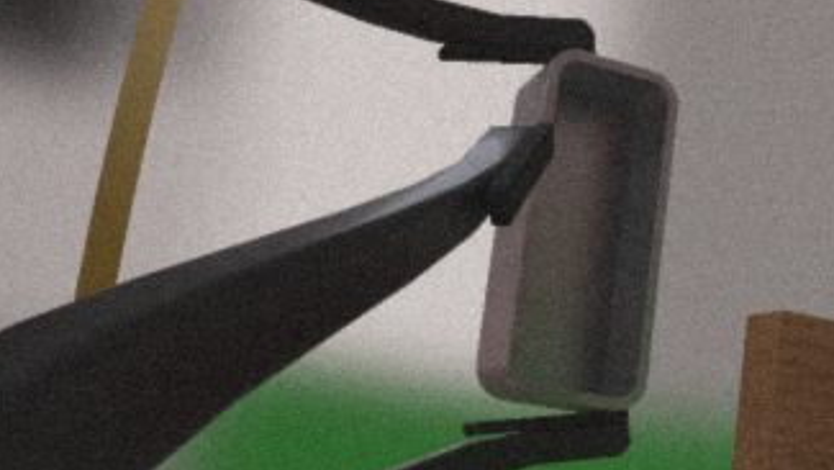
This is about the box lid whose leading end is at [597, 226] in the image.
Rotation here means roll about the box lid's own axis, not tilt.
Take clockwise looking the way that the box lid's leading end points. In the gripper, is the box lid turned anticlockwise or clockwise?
anticlockwise
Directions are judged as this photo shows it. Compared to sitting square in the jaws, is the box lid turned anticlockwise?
no
